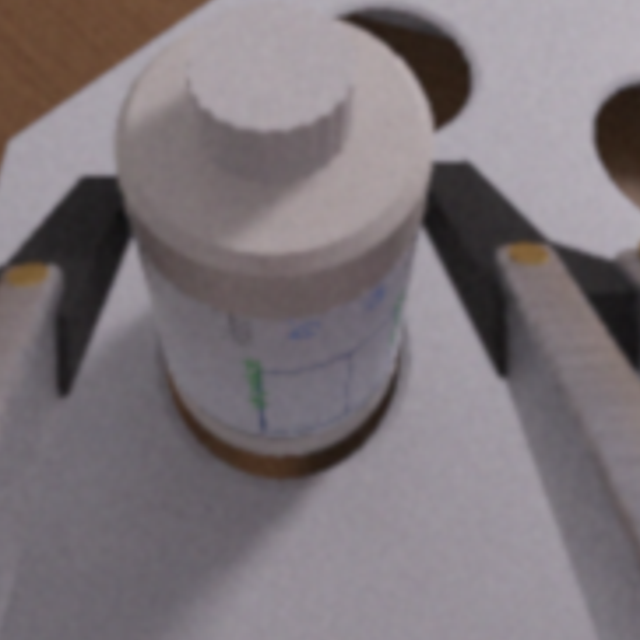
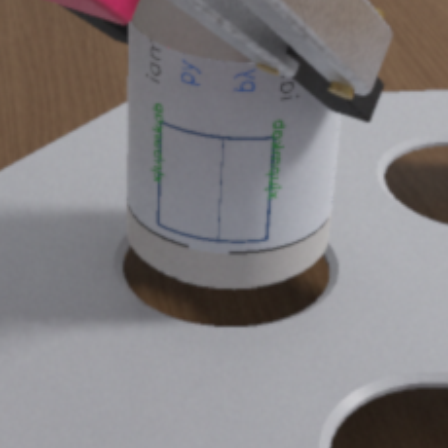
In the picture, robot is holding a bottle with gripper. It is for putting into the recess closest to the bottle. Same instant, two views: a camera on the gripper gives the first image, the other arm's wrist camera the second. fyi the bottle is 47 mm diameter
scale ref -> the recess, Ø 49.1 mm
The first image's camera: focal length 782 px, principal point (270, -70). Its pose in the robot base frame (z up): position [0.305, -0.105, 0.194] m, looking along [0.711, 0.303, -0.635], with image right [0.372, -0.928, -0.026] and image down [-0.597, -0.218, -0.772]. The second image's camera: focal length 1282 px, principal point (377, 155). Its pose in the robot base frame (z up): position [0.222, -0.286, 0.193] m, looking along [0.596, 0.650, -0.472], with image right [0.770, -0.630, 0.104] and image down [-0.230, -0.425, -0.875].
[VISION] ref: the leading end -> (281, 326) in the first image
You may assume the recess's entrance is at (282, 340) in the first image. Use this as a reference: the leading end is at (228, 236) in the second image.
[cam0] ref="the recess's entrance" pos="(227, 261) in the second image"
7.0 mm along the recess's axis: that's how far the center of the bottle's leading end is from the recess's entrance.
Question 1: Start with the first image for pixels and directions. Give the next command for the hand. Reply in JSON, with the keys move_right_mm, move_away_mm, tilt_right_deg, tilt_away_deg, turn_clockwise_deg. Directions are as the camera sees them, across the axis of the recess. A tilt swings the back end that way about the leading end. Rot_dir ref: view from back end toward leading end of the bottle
{"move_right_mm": 0.2, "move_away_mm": 0.2, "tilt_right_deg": 0, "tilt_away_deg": 0, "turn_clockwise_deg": 0}
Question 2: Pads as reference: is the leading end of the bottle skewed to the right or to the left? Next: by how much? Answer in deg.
0°
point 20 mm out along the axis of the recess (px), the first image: (280, 295)
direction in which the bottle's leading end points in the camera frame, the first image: [0.03, 0.77, 0.64]
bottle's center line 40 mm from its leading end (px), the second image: (236, 82)
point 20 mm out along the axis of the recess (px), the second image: (232, 188)
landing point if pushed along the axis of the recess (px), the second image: (226, 261)
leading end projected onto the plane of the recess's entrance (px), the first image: (281, 341)
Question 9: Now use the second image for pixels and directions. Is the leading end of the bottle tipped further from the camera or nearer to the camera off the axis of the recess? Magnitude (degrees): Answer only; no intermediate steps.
0°
